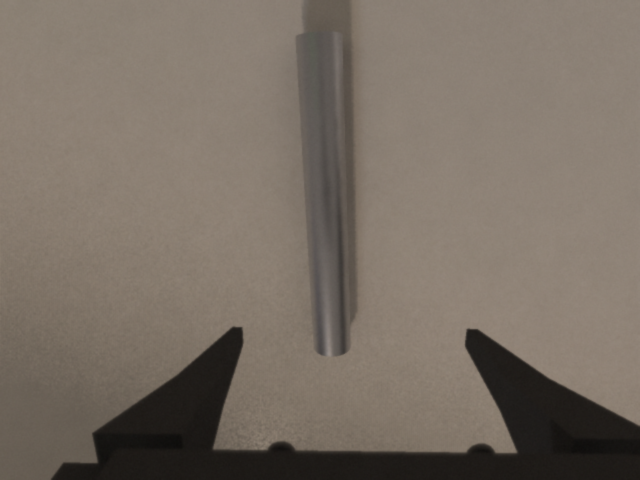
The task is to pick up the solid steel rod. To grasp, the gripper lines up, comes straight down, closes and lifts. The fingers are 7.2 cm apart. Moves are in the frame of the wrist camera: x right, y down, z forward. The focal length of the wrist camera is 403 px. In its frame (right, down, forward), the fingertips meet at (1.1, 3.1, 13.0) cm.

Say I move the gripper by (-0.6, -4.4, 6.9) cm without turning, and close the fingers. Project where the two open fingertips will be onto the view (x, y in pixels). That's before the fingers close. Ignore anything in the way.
(257, 212) and (403, 213)

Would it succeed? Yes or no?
Yes

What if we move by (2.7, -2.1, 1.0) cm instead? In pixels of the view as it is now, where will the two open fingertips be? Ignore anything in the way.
(324, 269) and (532, 270)

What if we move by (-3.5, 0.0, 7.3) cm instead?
(201, 301) and (344, 302)

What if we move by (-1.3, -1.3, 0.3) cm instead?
(206, 294) and (424, 296)

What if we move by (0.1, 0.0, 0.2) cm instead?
(246, 333) and (466, 335)
